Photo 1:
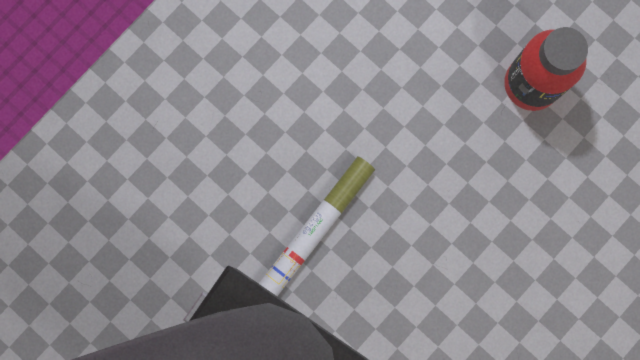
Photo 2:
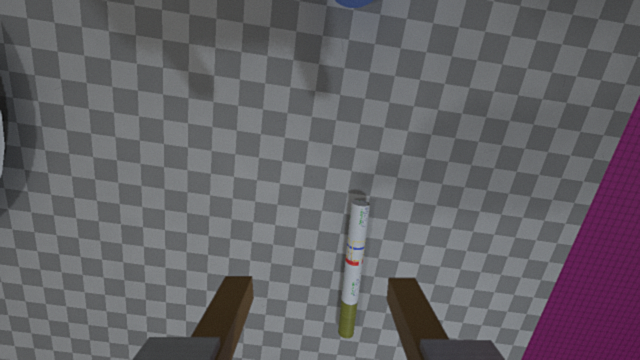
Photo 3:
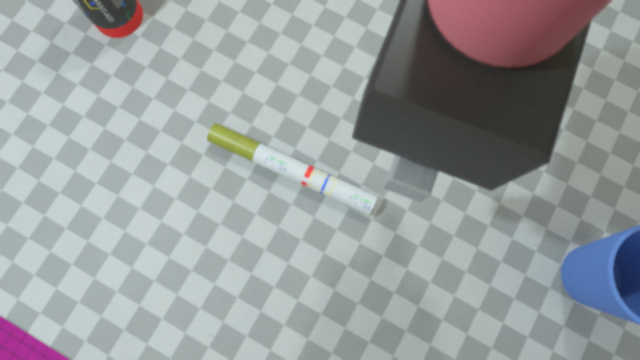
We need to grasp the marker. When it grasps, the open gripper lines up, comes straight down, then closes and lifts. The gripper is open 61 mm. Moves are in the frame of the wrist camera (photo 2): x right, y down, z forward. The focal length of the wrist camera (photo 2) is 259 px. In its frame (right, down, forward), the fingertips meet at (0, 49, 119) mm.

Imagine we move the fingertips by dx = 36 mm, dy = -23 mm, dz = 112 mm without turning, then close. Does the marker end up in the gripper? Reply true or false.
true

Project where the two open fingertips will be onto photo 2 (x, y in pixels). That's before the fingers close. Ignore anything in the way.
(325, 208) and (394, 209)

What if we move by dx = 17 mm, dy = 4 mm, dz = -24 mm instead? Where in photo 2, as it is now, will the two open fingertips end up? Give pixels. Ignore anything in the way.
(283, 322) and (449, 323)

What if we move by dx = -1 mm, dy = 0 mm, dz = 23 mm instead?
(263, 268) and (374, 269)
